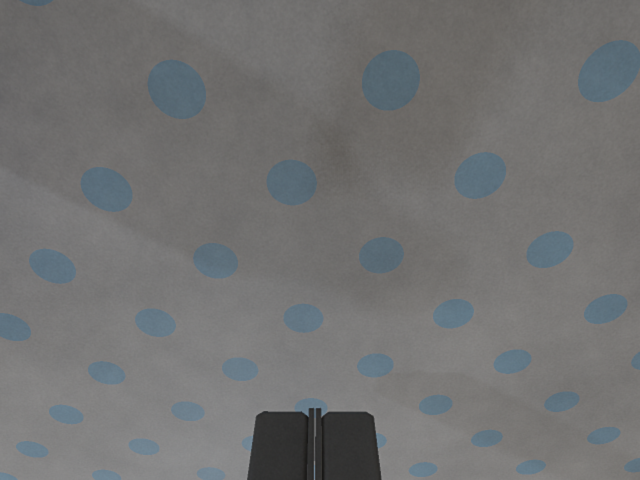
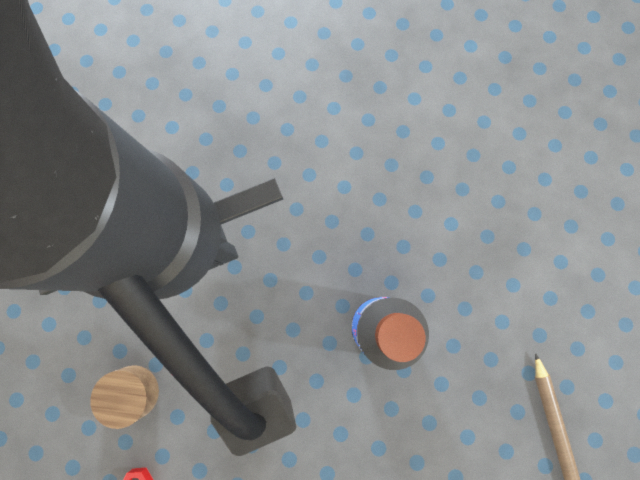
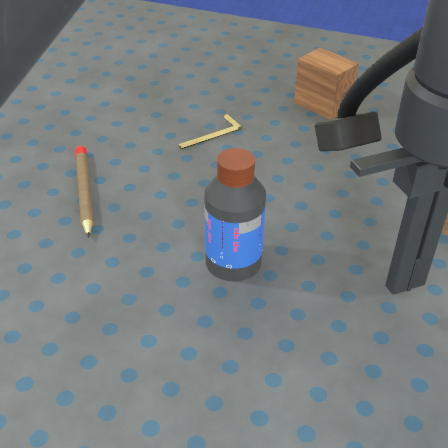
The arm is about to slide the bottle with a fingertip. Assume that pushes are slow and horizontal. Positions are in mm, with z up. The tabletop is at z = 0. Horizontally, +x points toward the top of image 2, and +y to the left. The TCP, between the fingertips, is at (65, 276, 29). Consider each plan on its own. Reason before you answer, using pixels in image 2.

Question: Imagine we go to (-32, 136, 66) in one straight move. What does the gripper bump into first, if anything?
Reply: Path of the gripper's tip: (219, 258) to (413, 398)
Height above the table: 29 mm to 66 mm
After 112 mm, a finger hits the bottle at (359, 344).
Answer: The bottle

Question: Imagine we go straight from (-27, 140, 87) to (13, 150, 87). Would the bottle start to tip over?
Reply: Center of mass: (387, 330)
Path: (412, 397) to (396, 332)
The push is 87 mm up, and the edge of the base is 24 mm past the center of mass.
Tipping takes table friction over about 0.3, and most tables have more.
Answer: Yes.

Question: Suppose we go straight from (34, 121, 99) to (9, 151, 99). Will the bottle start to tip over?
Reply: Center of mass: (387, 330)
Path: (445, 298) to (396, 339)
The push is 99 mm up, and the edge of the base is 24 mm past the center of mass.
Tipping takes table friction over about 0.2, and most tables have more.
Answer: Yes.
